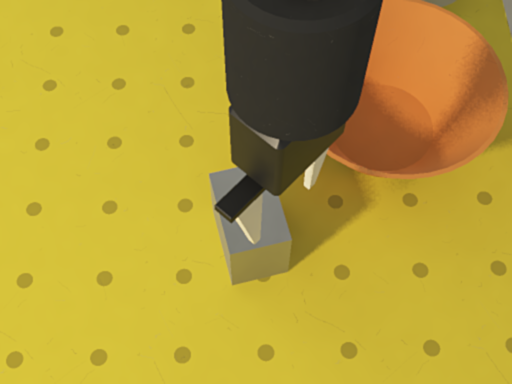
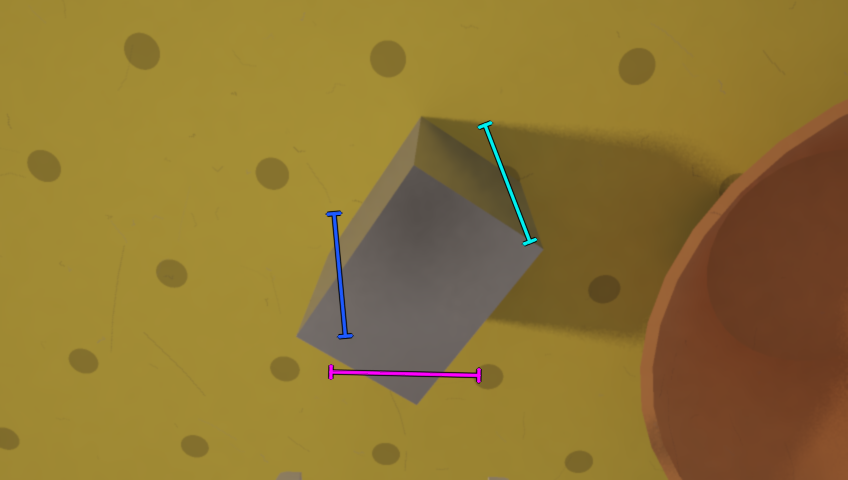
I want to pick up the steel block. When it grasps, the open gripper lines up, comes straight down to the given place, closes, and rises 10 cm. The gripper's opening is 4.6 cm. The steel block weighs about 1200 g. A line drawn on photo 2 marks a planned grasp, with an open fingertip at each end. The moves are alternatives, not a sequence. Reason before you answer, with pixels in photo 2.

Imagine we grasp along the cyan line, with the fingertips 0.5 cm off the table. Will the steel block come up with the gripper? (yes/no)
Open fingertips: [485, 125] and [529, 241]
Way in: clear.
The fingers overlap it by 5.5 cm from their tips.
They meet a corner or a slope.
That's too steep for friction to hold.
Answer: no

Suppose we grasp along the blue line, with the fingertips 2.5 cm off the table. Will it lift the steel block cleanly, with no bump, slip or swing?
Open fingertips: [333, 213] and [345, 336]
Way in: clear.
The fingers overlap it by 3.4 cm from their tips.
They meet a corner or a slope.
That's too steep for friction to hold.
Answer: No.
